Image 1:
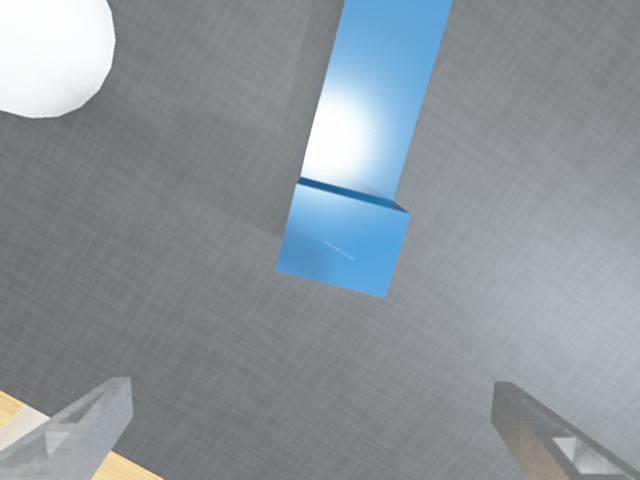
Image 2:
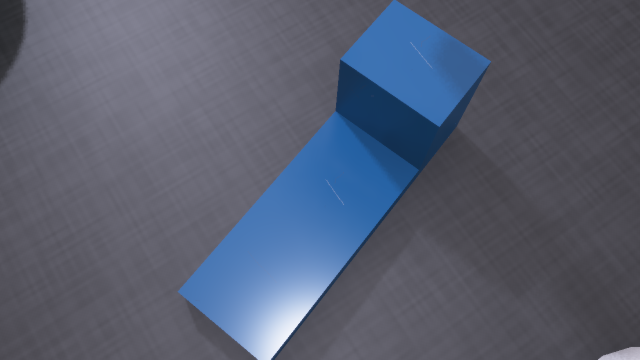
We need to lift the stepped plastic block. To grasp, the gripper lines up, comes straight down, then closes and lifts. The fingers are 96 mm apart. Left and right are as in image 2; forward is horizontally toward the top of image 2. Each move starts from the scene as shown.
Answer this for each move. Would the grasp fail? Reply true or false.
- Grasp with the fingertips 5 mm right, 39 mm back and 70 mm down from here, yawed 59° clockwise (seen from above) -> true
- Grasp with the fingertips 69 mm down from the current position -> true
